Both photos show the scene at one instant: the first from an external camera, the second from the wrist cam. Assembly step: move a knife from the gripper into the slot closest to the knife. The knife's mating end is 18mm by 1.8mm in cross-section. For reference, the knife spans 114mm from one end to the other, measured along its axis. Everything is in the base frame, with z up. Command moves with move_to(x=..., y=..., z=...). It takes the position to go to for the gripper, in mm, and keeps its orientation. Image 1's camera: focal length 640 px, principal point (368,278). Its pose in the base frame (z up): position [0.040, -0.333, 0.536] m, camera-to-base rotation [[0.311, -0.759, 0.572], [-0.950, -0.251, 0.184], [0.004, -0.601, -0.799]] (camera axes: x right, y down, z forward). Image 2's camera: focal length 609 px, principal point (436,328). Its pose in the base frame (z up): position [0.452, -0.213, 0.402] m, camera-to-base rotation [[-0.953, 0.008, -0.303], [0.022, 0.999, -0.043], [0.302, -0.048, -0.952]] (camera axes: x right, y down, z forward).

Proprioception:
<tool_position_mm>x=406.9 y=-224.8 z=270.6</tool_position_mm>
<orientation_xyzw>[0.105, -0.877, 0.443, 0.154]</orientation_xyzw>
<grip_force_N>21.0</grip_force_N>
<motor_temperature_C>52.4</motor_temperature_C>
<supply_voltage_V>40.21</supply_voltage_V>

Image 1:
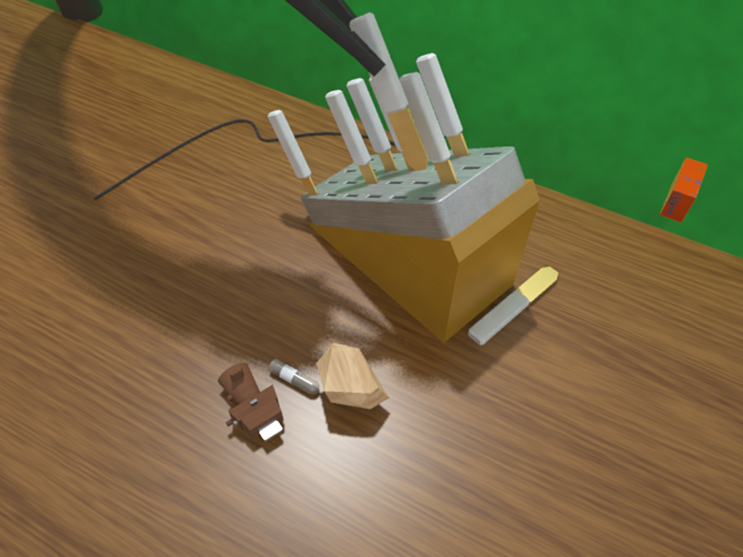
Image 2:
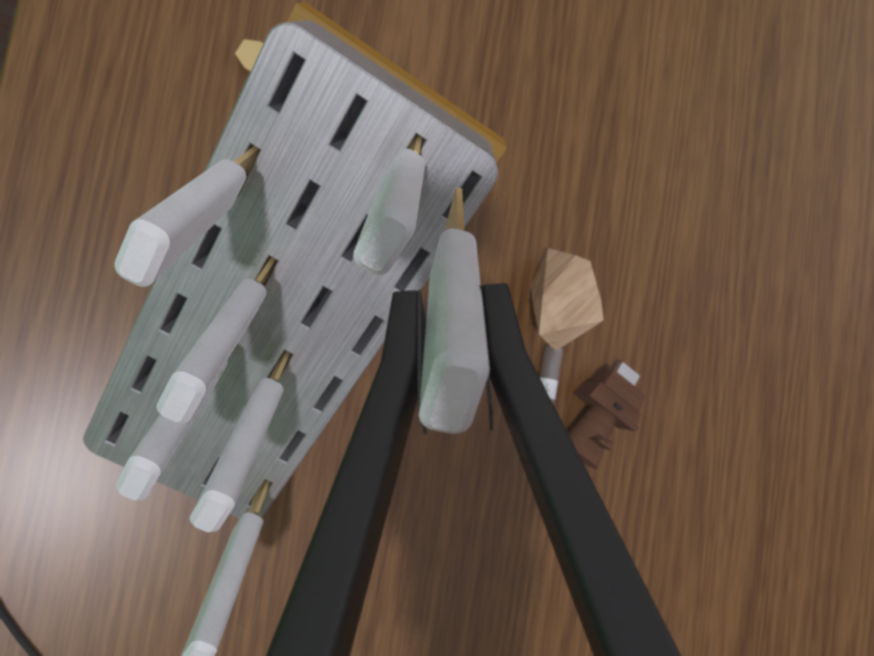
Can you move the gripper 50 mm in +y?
move_to(x=406.9, y=-174.8, z=270.6)
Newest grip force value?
21.0 N
